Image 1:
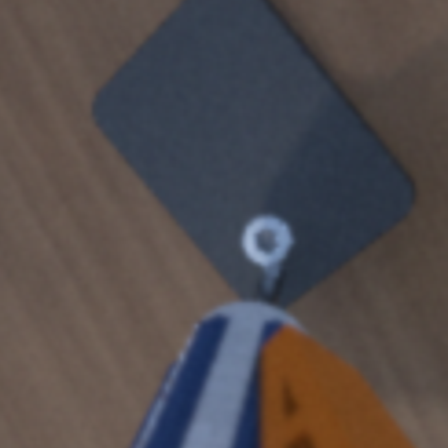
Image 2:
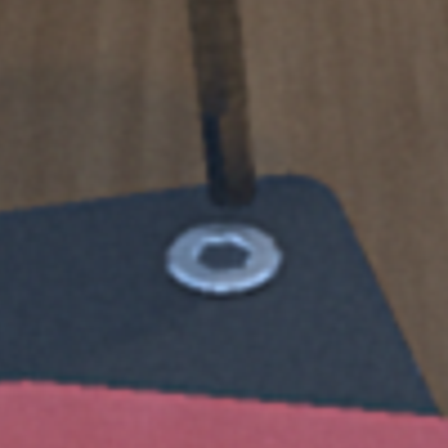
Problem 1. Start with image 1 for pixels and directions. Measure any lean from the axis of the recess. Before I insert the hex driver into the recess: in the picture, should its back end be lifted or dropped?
Lifted

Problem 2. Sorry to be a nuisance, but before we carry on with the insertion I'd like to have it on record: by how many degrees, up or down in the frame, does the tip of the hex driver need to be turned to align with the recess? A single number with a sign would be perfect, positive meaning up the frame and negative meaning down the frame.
-3.9°

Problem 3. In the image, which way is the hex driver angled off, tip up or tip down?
Tip up

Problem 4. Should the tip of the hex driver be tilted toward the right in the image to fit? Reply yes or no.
yes

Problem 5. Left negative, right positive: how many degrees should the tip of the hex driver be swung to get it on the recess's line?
7.4°

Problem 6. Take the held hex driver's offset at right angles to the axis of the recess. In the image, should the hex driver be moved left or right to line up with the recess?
Left

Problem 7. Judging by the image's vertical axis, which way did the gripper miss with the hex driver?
Down
